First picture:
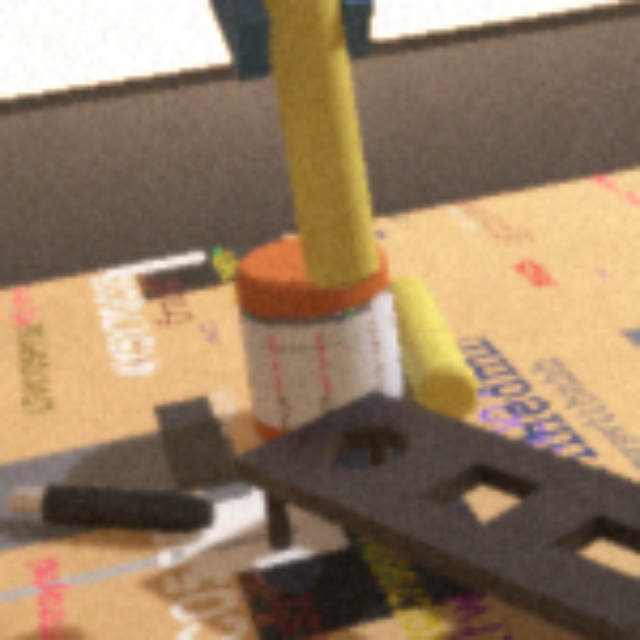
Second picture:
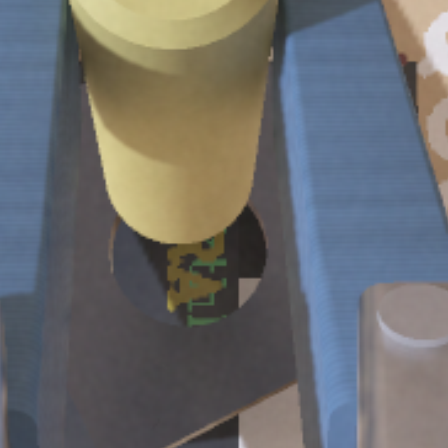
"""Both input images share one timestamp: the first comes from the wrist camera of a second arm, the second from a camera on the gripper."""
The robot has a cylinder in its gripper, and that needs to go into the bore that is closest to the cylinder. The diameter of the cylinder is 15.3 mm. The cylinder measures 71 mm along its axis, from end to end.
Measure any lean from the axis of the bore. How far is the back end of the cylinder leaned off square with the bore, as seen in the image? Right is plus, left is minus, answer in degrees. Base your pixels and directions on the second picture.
2°
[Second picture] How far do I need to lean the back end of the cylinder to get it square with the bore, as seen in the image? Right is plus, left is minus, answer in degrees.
-2°
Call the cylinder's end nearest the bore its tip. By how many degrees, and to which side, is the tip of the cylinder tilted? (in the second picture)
2° to the left
